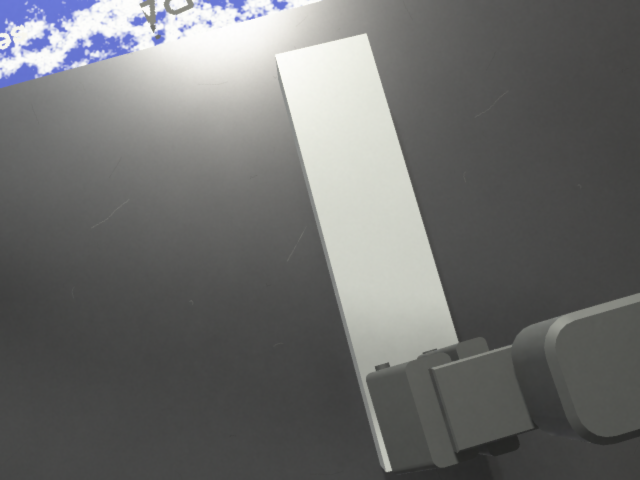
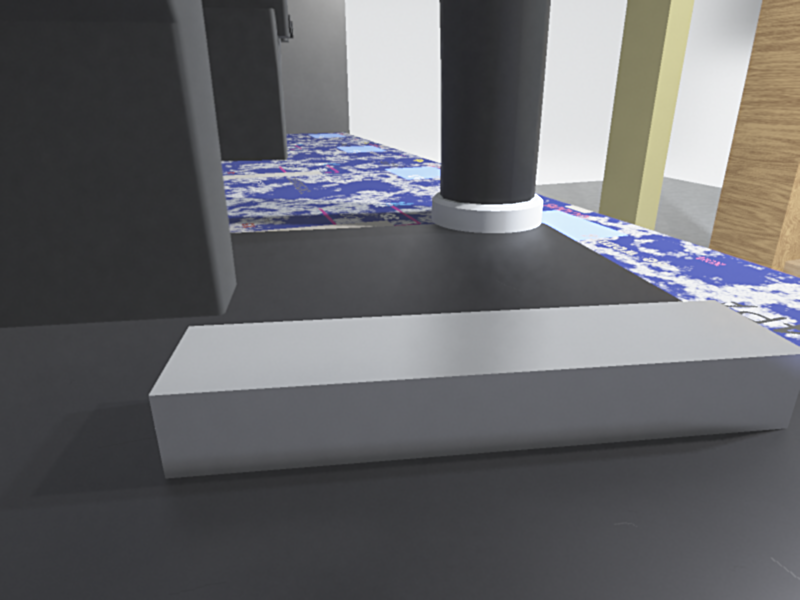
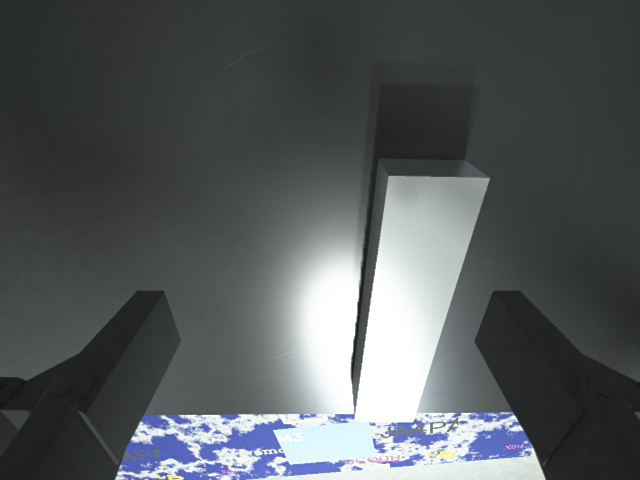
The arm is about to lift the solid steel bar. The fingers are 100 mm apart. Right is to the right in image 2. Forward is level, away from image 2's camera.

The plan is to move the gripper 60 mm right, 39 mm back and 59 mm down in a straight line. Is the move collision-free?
Yes
